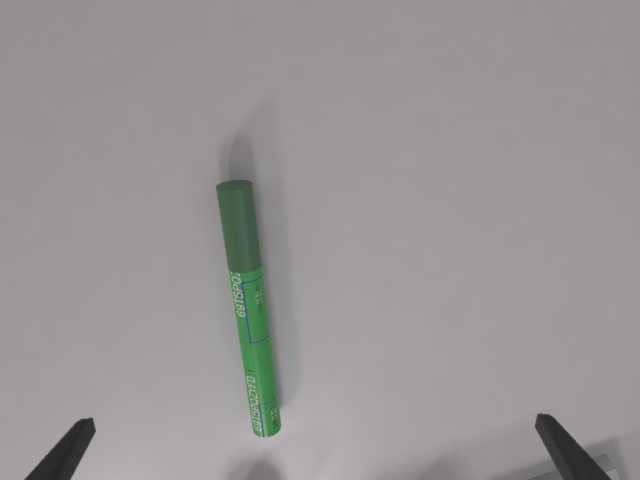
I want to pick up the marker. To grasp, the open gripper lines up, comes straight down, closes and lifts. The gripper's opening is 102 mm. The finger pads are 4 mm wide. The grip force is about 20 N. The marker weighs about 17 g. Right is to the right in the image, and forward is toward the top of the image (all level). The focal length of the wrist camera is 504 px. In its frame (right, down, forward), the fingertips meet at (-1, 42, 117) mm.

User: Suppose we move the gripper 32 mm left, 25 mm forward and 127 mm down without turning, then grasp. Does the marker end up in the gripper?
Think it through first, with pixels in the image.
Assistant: Open fingertips: (126, 169) and (357, 168)
Their height above the table: 6 mm
Way in: clear.
Between the pads: nothing. They close 4 mm to the side of it.
Answer: No
